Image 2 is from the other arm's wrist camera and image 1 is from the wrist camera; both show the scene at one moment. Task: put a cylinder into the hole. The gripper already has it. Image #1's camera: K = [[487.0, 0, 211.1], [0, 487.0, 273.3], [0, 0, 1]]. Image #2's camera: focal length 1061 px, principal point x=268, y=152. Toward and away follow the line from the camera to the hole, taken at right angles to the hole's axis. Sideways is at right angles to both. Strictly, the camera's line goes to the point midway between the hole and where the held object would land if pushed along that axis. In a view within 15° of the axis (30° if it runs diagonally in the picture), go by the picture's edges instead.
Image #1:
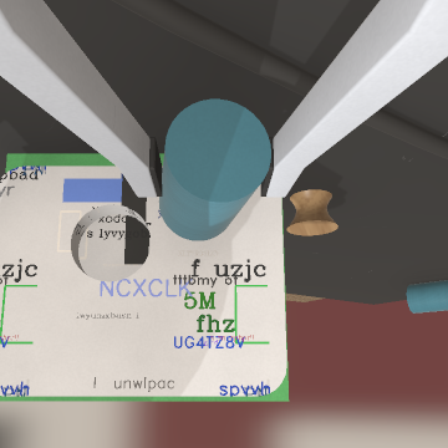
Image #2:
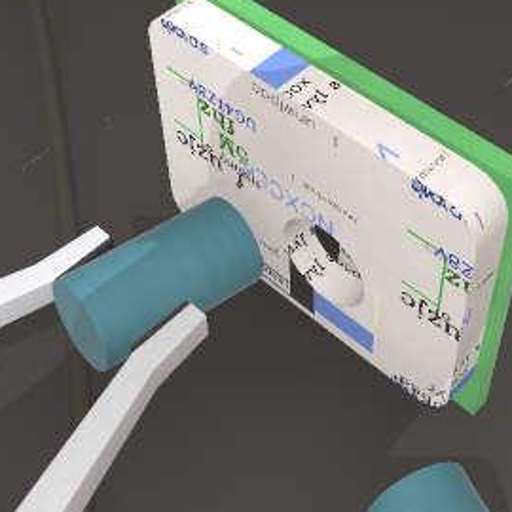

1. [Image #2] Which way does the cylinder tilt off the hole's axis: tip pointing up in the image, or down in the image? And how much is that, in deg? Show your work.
Tip at x=233, y=239
50 mm back along its center line: x=81, y=324
If it were straight, that would be at x=98, y=350
The difference has a component of 30.6 px up in the image
At about 3.81 px/mm, that's 30.6 / 3.81 = 8.0 mm
Its tail end leans asin(8.0 / 50) = 9° that way, so its tip points down in the image
=> Down, 9 deg
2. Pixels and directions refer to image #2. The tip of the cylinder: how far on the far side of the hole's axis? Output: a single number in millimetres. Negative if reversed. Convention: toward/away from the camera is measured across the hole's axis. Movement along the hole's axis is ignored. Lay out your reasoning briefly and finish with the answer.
Image #2: tip at x=233, y=239, hole at x=323, y=263
Image #1: tip at x=197, y=203, hole at x=110, y=242
Let g be the gap along the axis, d the offset away from image #2's camera, and s the offset downward in image #2
s ≈ -20.7 mm
In image #2 it looks 14.7 mm out along the axis: 0.89 g + 0.45 d + 0.02 s = 14.7
In image #1 it looks 32.7 mm across the axis (right is positive): 0.91 d - 0.41 s = 32.7
Solving: g = 3.5 mm, d = 26.6 mm
=> 26.6
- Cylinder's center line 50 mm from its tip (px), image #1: x=218, y=150
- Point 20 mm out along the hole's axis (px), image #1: x=97, y=225
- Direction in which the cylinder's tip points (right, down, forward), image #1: [-0.14, 0.12, 0.98]
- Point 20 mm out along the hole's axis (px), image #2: x=270, y=309
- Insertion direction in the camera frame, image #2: [0.69, -0.54, 0.47]
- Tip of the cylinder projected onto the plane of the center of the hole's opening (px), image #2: x=242, y=232
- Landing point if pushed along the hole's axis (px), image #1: x=197, y=206
